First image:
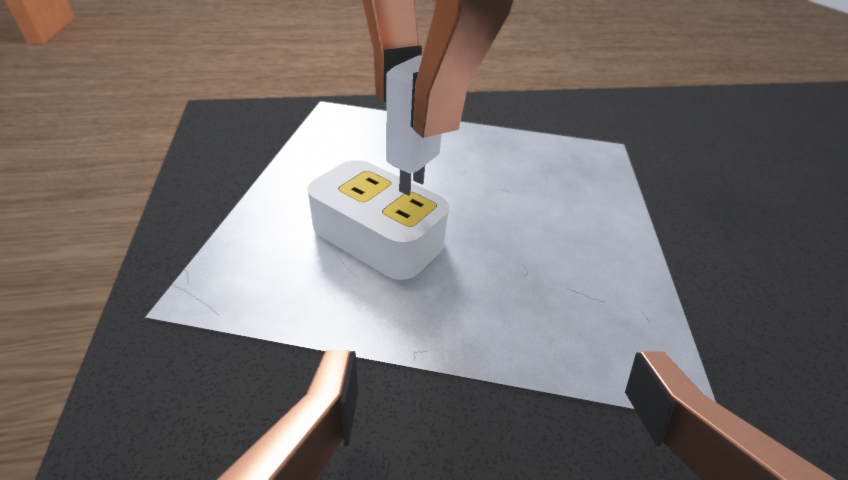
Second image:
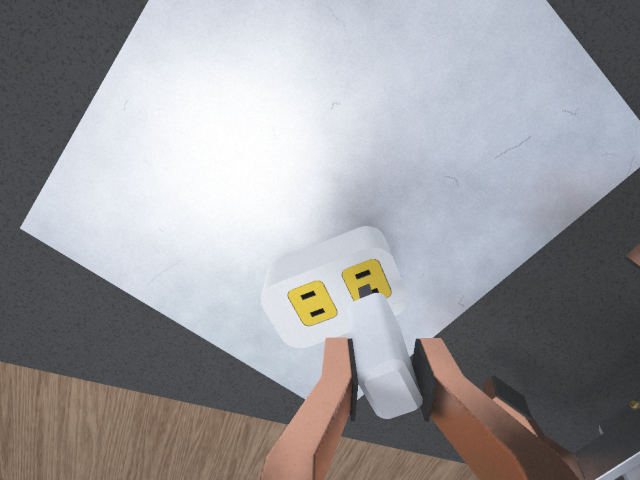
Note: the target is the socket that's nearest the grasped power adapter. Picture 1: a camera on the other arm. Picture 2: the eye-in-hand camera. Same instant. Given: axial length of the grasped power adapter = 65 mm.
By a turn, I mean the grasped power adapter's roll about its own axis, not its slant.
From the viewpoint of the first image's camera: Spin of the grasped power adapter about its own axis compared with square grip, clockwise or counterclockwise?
Counterclockwise
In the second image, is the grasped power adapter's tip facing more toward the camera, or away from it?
Away
